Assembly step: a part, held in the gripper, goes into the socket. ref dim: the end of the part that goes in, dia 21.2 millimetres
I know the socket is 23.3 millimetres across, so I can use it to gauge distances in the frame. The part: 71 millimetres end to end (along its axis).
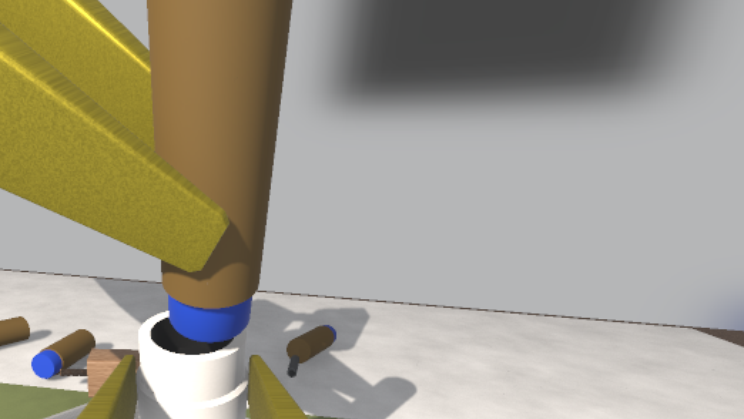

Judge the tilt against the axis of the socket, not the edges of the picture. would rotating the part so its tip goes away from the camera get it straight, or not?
no
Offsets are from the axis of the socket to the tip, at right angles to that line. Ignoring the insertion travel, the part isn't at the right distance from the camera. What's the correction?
Move it farther from the camera.
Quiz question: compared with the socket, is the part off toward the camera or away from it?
Toward it
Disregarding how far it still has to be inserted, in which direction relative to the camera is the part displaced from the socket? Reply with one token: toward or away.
toward
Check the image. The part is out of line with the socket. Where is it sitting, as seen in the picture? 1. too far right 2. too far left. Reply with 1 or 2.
1
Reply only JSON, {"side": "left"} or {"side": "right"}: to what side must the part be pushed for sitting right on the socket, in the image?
{"side": "left"}
